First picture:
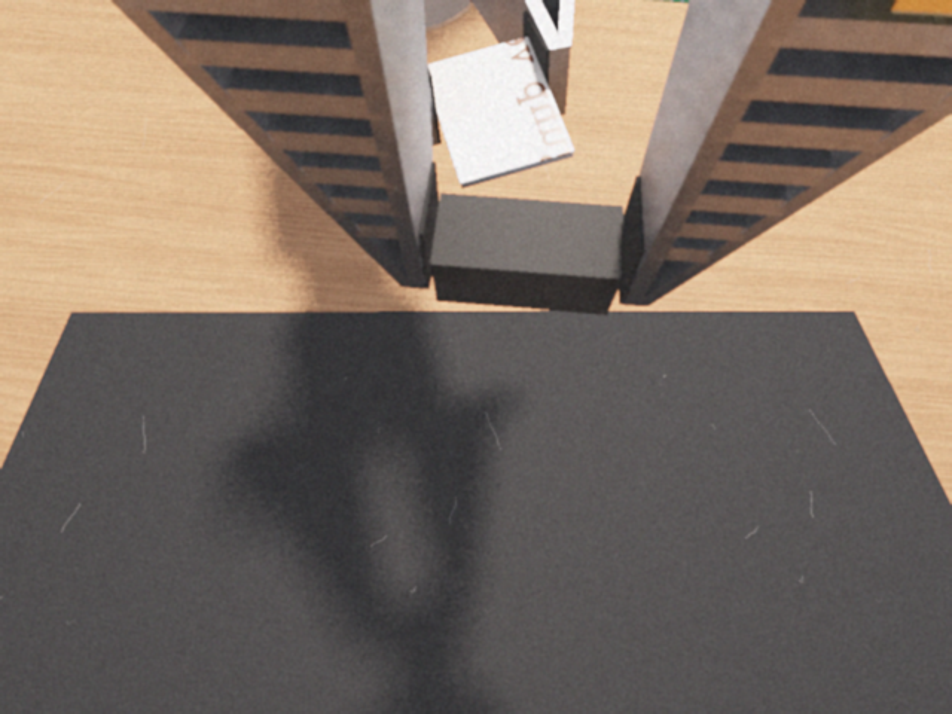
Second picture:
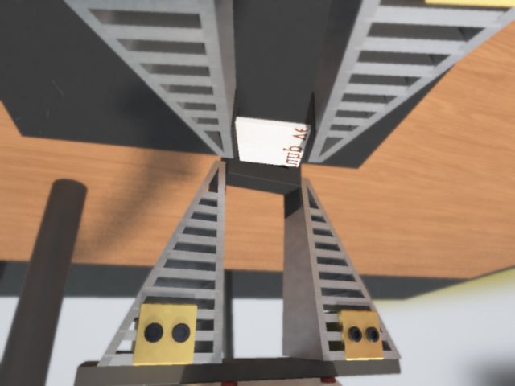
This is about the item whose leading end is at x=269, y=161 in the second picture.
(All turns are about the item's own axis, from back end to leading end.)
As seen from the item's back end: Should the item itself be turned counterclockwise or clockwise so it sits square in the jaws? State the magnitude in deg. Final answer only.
counterclockwise, 4°

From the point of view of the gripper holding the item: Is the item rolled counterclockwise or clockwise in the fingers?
clockwise

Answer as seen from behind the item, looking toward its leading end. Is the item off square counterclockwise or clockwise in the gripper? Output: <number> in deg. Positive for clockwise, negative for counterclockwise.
4

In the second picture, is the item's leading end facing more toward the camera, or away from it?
away

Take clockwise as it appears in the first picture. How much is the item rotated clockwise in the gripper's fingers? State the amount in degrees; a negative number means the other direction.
-4
